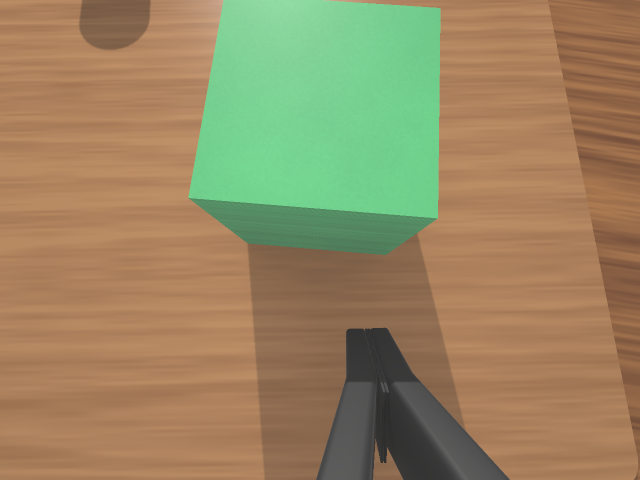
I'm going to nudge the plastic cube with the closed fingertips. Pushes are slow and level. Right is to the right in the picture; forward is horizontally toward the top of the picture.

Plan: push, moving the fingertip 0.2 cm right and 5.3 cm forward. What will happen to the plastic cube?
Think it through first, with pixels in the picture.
The push goes from [366, 357] to [367, 211].
In the picture, it goes mostly up.
The center of mass is at [322, 152]. Projected to the push's height, it's at [322, 172].
The push's line passes right of the center of mass.
Pushing up, right of the center of mass, turns it counterclockwise.
Answer: It slides, and turns counterclockwise by about 20° (seen from above).
